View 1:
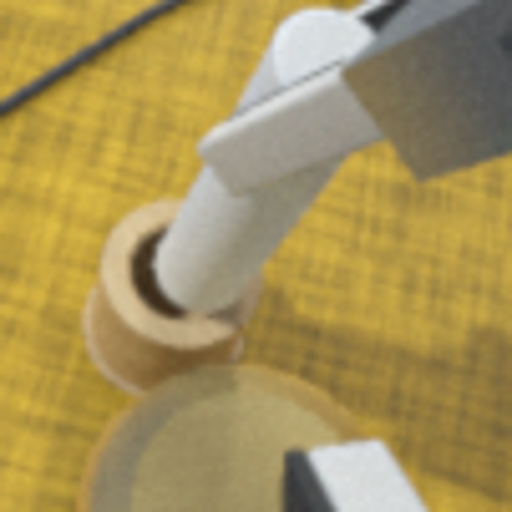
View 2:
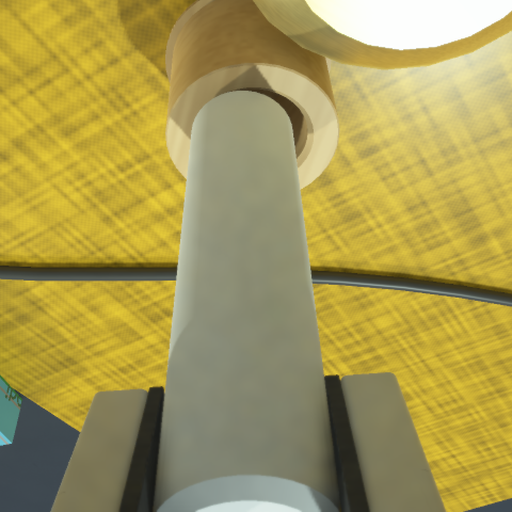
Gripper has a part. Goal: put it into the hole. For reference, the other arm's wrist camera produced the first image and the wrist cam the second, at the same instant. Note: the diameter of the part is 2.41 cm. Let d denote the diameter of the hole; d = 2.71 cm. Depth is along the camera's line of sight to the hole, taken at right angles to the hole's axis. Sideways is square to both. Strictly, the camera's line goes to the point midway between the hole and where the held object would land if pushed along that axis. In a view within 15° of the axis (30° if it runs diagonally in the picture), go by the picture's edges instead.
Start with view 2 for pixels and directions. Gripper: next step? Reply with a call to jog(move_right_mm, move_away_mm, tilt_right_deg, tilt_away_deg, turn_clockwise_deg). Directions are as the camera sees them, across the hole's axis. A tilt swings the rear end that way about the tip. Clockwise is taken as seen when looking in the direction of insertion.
jog(2.5, 3.3, 1, 7, 0)
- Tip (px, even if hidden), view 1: (199, 270)
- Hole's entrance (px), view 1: (183, 270)
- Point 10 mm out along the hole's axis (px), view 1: (189, 252)
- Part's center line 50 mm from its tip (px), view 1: (256, 185)
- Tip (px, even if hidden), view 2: (242, 132)
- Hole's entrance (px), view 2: (252, 139)
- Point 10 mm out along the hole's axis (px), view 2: (254, 165)
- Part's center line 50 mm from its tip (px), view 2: (243, 269)
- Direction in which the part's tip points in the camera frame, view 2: [-0.01, -0.57, 0.82]
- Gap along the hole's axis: 1.3 mm
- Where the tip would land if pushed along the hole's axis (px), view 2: (242, 128)
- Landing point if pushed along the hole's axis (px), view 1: (198, 273)
